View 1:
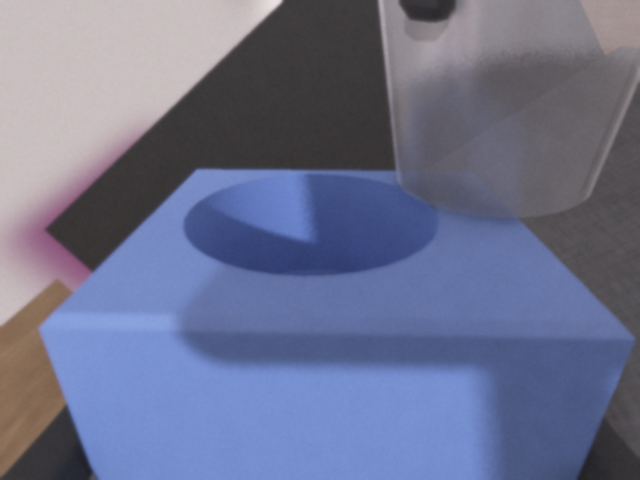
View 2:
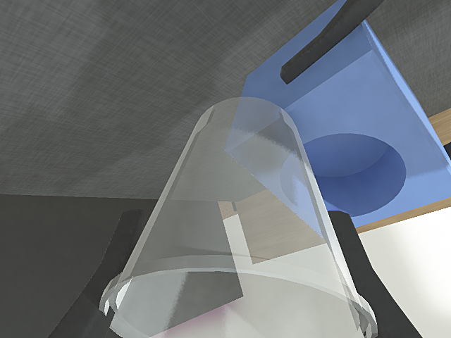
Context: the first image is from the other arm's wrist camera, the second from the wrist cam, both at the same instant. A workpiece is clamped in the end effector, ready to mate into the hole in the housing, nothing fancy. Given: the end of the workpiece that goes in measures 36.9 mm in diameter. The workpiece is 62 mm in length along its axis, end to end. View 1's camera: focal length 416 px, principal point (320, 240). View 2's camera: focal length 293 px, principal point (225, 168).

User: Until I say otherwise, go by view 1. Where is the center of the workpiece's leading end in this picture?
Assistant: (487, 175)
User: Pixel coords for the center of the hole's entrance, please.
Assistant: (311, 211)
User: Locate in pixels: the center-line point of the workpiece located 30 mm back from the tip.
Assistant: (510, 8)
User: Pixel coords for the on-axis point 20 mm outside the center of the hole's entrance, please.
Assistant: (310, 93)
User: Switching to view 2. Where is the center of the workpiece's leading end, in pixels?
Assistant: (245, 143)
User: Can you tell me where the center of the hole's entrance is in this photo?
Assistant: (339, 181)
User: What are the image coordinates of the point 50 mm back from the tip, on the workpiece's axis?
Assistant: (236, 277)
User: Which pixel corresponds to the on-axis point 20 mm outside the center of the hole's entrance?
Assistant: (344, 224)
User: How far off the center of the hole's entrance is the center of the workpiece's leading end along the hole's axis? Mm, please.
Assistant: 2 mm
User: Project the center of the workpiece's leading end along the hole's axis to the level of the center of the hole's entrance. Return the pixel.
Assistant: (246, 139)
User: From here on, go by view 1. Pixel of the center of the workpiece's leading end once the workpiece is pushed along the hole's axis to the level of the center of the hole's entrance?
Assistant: (486, 185)
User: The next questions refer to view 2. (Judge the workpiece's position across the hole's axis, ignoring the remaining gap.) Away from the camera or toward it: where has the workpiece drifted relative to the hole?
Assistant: Toward it
